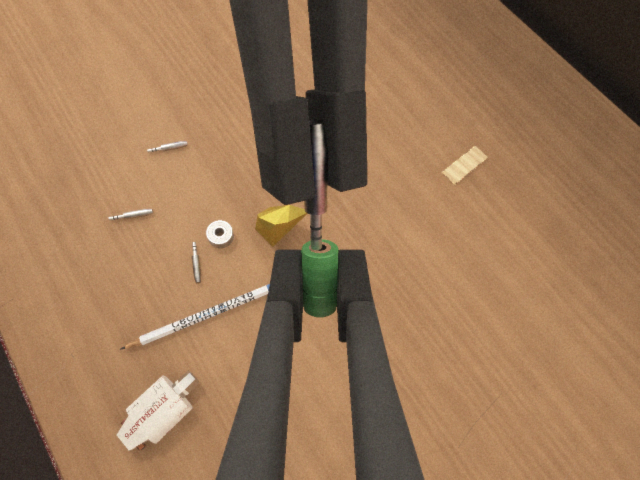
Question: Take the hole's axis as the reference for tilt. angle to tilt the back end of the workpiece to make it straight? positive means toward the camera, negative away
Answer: -5°

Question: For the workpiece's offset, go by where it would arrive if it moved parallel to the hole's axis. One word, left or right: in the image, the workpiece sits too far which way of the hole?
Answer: left
